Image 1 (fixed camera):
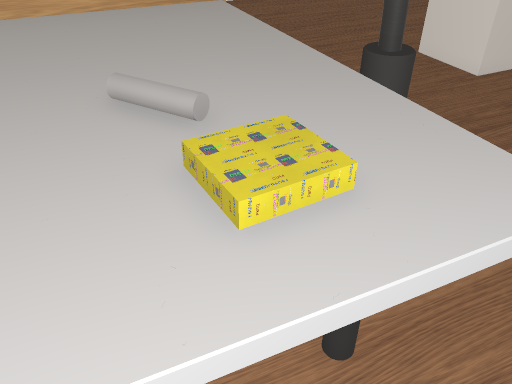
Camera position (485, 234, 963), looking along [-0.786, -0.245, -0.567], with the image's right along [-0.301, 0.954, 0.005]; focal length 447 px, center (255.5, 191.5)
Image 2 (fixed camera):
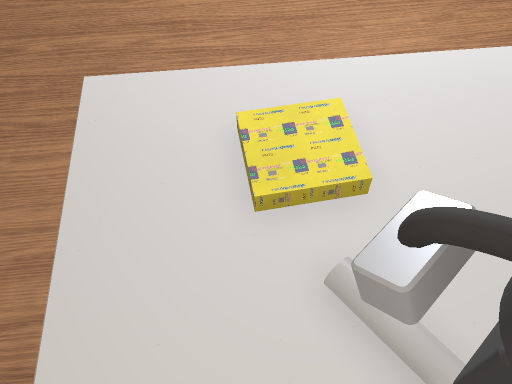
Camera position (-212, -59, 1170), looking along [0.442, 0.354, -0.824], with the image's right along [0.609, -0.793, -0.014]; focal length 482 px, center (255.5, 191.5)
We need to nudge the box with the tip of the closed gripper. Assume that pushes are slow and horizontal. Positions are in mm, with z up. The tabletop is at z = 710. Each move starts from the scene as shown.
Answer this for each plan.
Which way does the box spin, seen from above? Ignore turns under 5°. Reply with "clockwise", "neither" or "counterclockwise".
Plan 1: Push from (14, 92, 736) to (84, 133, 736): clockwise
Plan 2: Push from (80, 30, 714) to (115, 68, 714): counterclockwise
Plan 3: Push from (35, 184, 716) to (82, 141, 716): neither
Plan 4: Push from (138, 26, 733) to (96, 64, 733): clockwise
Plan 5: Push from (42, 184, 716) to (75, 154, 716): neither
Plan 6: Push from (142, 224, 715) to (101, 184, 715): counterclockwise
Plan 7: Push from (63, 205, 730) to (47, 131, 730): counterclockwise
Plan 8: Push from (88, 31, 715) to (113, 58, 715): counterclockwise
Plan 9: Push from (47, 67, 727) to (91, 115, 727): neither
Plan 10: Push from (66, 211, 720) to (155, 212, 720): clockwise
